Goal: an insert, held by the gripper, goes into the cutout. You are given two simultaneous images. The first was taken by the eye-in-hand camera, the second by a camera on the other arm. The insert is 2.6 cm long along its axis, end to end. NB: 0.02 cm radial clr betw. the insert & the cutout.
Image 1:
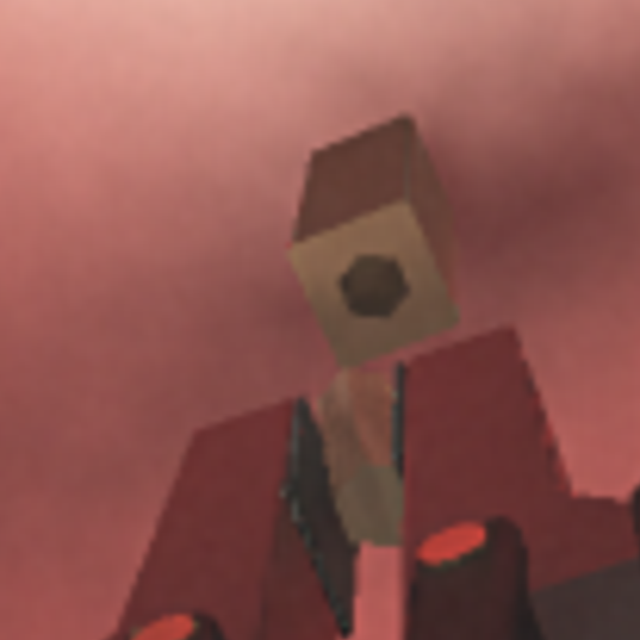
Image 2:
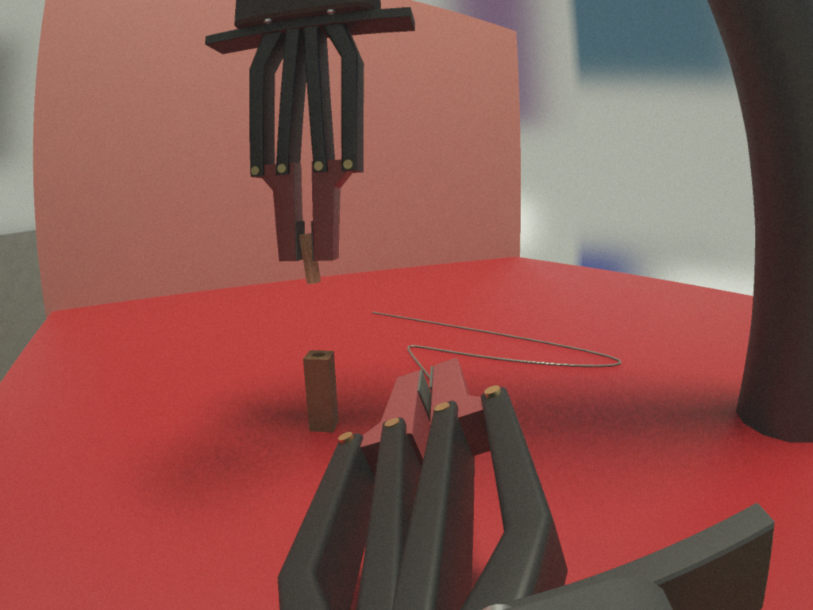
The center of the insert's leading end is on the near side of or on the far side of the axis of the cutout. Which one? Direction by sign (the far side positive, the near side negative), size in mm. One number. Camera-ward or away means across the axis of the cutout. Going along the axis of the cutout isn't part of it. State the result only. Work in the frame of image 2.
-1
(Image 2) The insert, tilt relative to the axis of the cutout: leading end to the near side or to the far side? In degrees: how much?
2° to the near side
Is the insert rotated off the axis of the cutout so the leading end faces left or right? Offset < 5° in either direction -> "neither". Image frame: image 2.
Right
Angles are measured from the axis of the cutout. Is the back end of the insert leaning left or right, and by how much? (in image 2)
Left, 6°
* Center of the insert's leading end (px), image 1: [358, 406]
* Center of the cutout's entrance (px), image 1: [374, 286]
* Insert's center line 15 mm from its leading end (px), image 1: [371, 460]
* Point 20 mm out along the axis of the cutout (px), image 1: [368, 344]
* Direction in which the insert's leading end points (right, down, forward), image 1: [-0.02, -0.15, 0.99]
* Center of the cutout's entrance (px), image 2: [318, 354]
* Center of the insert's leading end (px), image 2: [314, 282]
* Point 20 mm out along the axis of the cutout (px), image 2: [316, 319]
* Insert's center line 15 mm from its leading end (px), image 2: [309, 254]
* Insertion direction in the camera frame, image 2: [0.01, 0.98, 0.21]
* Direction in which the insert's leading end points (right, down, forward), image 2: [0.13, 0.97, 0.21]
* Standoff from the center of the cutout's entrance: 41 mm
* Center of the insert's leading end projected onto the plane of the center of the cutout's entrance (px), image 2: [318, 355]
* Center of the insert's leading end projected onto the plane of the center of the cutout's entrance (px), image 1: [370, 278]
